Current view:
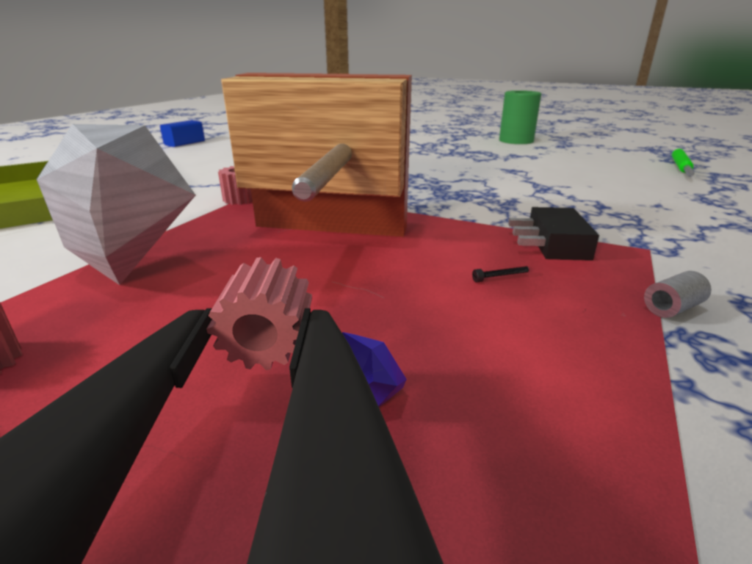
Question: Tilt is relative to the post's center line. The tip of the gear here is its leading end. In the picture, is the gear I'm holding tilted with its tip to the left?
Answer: Yes
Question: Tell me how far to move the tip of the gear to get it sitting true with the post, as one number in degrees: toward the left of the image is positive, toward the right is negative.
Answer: -10°
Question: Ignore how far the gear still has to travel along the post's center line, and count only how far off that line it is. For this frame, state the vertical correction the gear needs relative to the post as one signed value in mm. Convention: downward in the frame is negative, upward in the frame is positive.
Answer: +18 mm
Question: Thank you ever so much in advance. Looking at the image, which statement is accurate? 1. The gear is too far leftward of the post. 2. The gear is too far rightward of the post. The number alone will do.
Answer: 2
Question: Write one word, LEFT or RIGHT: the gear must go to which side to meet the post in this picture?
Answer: LEFT
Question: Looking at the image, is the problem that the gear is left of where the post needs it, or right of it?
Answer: It's right of it.
